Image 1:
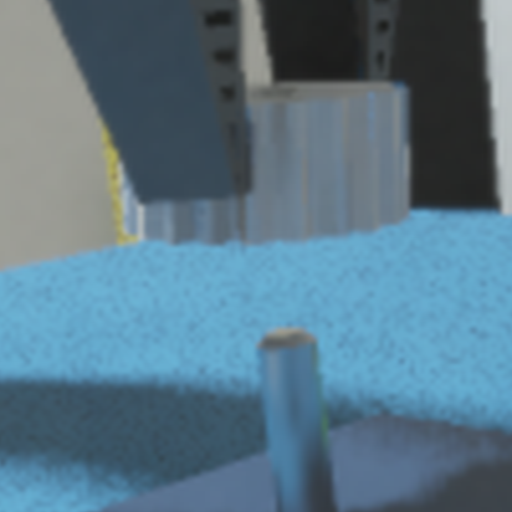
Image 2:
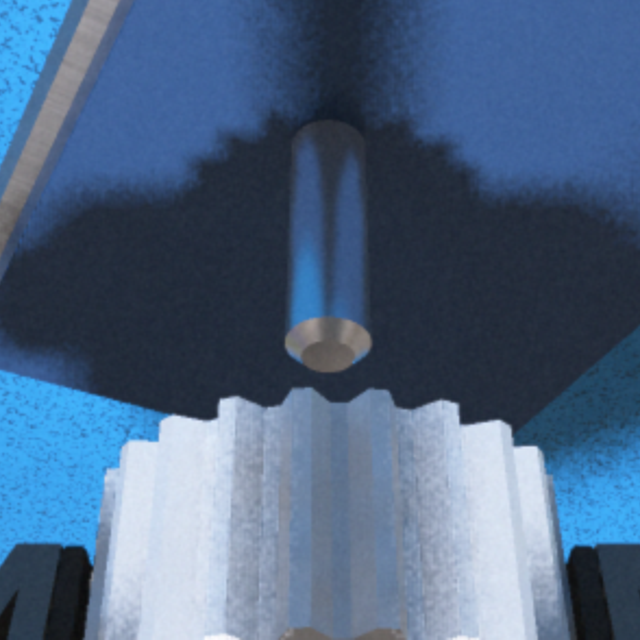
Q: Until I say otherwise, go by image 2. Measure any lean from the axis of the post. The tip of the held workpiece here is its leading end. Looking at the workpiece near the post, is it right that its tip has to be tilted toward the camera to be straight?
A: No

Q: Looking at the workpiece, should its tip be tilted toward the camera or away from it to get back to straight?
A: away

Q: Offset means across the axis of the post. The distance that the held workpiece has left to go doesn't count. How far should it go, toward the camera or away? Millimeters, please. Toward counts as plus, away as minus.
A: -0.7 mm

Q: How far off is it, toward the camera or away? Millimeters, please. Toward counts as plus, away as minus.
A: +0.7 mm

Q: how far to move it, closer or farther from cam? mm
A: farther, 0.7 mm
